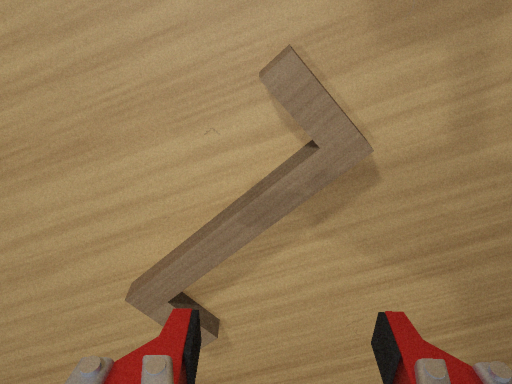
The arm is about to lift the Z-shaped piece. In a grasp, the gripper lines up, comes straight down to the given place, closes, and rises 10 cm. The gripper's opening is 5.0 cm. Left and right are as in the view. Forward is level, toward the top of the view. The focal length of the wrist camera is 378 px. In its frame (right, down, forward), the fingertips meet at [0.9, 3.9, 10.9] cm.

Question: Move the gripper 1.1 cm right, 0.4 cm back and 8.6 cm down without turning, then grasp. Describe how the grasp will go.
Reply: A finger hits the Z-shaped piece on the way in.
